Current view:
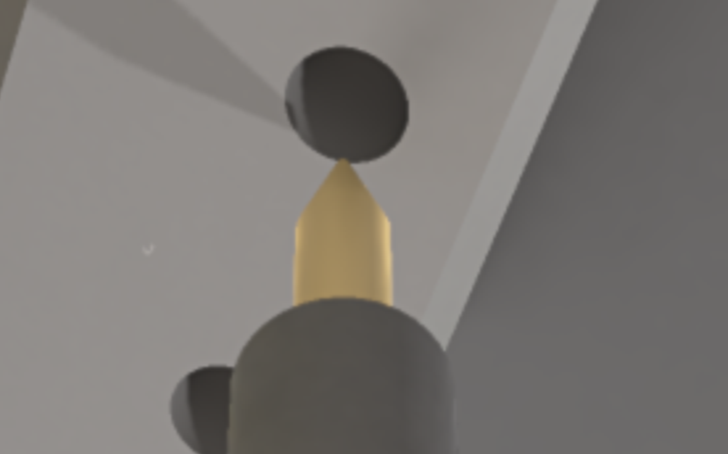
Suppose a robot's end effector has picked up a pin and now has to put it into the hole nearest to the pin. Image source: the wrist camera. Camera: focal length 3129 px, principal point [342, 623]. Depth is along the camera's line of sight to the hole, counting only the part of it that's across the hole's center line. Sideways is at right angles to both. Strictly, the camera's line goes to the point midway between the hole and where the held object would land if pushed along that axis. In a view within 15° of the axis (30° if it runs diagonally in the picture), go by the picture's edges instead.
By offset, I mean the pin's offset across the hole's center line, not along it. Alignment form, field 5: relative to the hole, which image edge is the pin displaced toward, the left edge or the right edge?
Right edge

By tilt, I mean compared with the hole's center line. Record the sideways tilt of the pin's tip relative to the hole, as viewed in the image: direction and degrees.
Left, 12.7°

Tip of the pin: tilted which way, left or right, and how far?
12.7° to the left

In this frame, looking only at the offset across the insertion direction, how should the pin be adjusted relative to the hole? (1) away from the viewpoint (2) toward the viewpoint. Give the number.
2

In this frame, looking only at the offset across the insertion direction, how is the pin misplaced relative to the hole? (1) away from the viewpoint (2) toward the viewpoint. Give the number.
1

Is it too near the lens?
No
